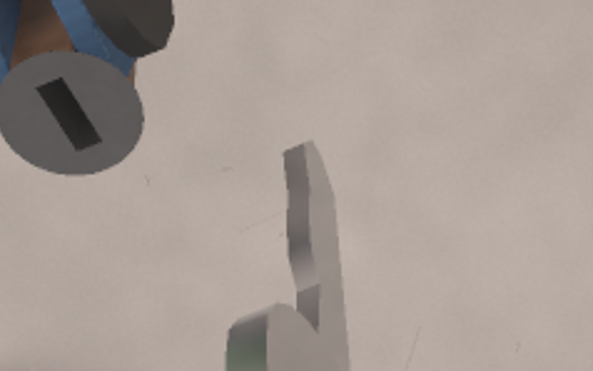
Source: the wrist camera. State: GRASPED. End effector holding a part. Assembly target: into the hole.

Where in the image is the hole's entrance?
(69, 114)
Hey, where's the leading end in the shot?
(306, 152)
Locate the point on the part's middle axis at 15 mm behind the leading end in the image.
(314, 257)
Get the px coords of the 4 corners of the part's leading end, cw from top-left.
(291, 148), (312, 139), (321, 156), (301, 165)
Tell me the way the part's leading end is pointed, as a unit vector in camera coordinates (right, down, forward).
[-0.07, -0.68, 0.73]
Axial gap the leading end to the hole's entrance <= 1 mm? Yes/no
yes
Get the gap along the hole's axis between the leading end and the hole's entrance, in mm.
0.4
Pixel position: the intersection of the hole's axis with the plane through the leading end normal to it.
(69, 117)
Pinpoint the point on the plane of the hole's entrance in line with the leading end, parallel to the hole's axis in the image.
(306, 149)
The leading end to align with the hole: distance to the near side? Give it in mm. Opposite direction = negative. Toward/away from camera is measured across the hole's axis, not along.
2.2
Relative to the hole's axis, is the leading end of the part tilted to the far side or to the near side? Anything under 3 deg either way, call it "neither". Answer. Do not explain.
neither
